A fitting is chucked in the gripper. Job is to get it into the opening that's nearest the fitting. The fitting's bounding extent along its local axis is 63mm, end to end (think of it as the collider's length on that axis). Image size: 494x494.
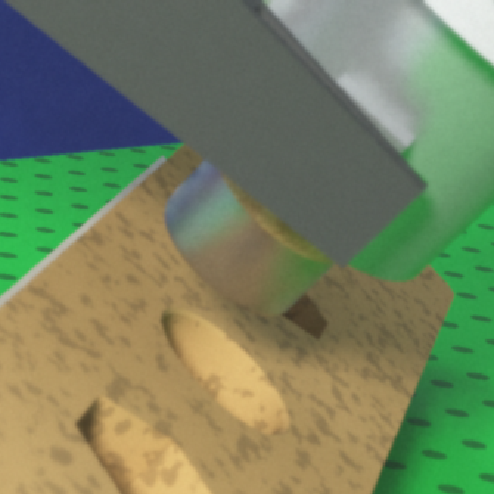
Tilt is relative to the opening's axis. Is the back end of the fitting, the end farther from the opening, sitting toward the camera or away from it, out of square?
Toward the camera
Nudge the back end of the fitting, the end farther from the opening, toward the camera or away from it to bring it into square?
Away from it
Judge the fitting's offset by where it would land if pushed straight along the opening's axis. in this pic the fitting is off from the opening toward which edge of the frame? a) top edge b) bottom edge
a
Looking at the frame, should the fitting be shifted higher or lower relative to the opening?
Lower
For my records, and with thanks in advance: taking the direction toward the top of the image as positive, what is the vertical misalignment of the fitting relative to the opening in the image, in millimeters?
+10.4 mm
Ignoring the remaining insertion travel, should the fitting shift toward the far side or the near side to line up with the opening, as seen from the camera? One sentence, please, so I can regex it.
It should shift toward the far side.
